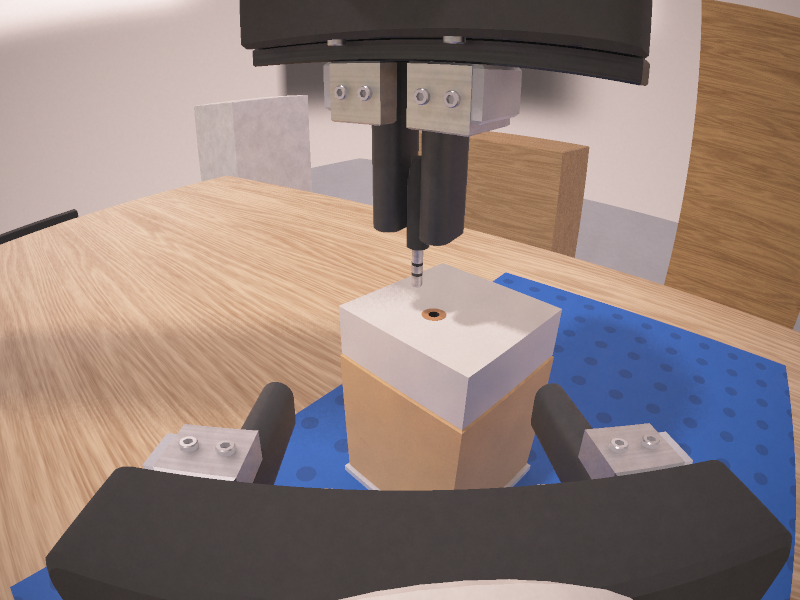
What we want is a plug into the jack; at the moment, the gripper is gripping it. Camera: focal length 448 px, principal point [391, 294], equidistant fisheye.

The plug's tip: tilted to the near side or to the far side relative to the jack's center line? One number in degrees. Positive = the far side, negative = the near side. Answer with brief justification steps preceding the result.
If it were straight, the plug would be seen about 64° from end-on
It's seen about 61° from end-on
Its top leans 64 - 61 = 3° to the near side, so its tip points to the far side
Final answer: 3

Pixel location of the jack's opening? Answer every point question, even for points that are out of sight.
[433, 314]

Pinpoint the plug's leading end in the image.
[416, 285]

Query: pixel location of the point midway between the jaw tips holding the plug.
[418, 229]

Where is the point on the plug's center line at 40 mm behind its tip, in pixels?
[419, 162]

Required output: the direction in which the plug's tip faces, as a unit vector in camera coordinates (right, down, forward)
[0.00, 0.86, 0.51]

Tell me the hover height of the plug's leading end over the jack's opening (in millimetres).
10.5 mm

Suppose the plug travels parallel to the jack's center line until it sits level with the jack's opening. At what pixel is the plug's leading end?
[415, 314]

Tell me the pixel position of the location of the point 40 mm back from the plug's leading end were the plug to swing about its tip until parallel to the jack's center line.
[419, 160]
